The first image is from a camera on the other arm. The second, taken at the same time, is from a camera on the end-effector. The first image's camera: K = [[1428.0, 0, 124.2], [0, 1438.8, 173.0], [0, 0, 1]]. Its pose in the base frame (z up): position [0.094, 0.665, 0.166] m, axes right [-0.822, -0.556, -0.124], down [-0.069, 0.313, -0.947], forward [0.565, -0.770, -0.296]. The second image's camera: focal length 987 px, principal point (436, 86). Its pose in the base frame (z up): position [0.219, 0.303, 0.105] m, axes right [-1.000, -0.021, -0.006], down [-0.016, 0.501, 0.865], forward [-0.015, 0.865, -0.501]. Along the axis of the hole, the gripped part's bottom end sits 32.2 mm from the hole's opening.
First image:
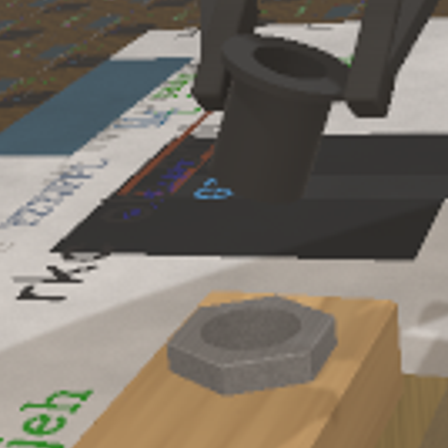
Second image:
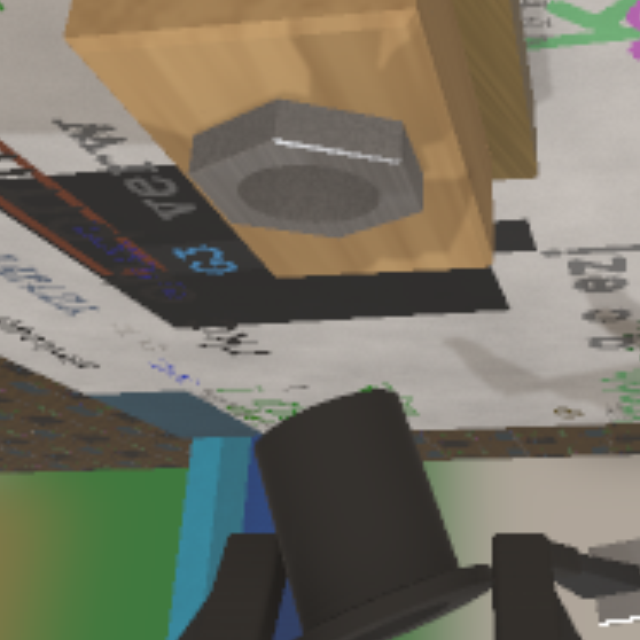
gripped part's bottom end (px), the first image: (257, 178)
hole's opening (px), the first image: (250, 328)
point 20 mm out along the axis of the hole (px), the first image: (240, 236)
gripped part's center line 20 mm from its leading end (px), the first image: (283, 86)
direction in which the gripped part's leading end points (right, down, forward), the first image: [-0.21, 0.88, 0.43]
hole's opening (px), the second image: (309, 195)
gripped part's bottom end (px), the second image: (328, 424)
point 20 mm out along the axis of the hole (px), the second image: (299, 331)
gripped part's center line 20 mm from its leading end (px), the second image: (378, 585)
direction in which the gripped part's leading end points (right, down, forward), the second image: [-0.35, -0.78, 0.51]
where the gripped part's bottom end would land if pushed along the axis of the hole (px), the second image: (341, 194)
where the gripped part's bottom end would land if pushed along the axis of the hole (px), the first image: (272, 330)

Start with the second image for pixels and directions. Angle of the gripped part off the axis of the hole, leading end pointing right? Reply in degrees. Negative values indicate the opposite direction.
-21

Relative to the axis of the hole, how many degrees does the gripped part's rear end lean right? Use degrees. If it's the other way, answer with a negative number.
21

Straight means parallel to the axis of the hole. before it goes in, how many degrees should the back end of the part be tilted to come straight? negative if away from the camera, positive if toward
-6°

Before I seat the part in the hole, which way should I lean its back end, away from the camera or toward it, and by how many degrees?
Away from the camera, by 6 degrees.

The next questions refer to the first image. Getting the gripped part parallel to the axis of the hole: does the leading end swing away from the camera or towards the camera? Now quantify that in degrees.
towards, 8°

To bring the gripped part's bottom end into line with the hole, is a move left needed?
yes

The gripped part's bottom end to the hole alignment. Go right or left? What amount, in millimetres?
left, 4.3 mm
